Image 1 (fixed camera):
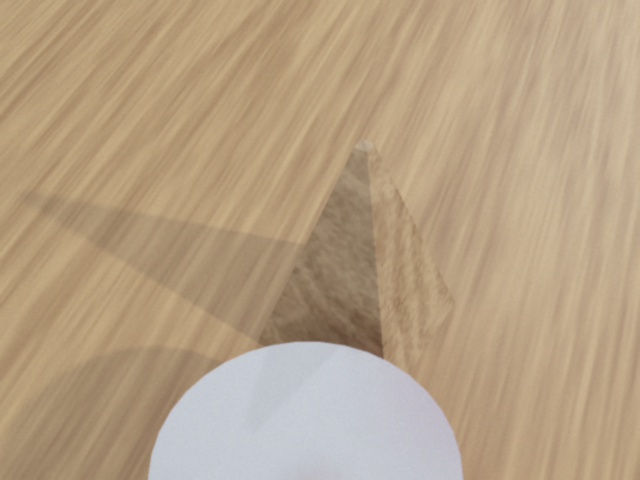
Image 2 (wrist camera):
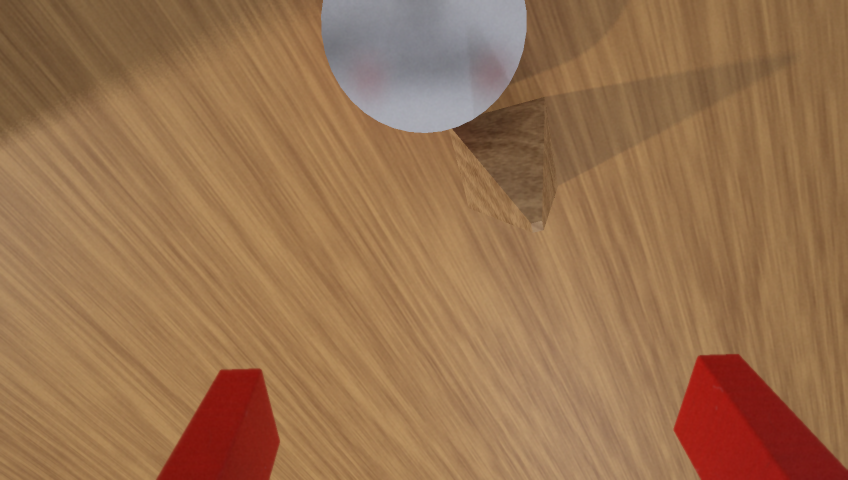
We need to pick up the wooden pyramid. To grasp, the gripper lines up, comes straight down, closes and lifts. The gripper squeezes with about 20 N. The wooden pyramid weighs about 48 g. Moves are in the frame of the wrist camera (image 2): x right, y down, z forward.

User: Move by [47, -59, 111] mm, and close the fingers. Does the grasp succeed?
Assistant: Yes

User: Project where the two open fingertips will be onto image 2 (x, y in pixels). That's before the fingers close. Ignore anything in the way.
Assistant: [460, 182] and [656, 176]

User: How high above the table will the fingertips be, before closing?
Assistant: 59 mm

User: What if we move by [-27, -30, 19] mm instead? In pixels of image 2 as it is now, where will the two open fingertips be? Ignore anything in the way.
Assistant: [185, 258] and [533, 248]

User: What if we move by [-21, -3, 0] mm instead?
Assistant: [166, 395] and [579, 382]

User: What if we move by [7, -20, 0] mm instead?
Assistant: [307, 307] and [720, 294]

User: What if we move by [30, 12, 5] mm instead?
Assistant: [421, 456] and [812, 444]

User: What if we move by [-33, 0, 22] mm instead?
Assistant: [167, 377] and [505, 366]

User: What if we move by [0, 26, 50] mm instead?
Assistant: [322, 437] and [597, 429]

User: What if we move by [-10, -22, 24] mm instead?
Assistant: [260, 287] and [592, 277]
